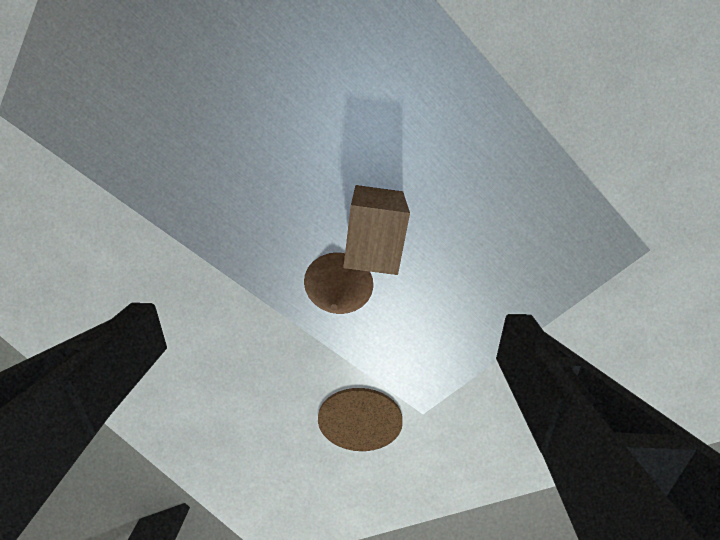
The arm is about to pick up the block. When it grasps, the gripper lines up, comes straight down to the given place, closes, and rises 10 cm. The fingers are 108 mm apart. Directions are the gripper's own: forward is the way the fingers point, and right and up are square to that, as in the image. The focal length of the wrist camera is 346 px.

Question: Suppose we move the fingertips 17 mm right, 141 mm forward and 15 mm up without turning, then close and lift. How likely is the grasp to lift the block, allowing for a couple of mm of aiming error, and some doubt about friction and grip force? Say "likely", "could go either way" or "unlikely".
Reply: could go either way

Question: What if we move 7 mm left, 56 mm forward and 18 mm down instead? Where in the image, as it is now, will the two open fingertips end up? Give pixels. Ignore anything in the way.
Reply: [219, 289] and [440, 296]

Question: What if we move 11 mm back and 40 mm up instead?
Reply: [100, 217] and [546, 226]

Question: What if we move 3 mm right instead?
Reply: [171, 326] and [509, 337]

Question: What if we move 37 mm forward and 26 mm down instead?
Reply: [221, 326] and [461, 334]
